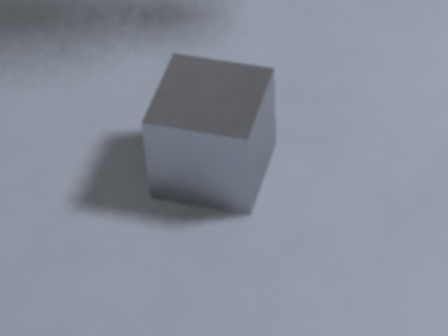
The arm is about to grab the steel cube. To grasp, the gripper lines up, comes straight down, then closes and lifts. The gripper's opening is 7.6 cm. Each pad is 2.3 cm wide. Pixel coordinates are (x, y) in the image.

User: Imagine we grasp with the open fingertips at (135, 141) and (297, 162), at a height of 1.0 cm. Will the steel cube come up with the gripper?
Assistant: Yes.
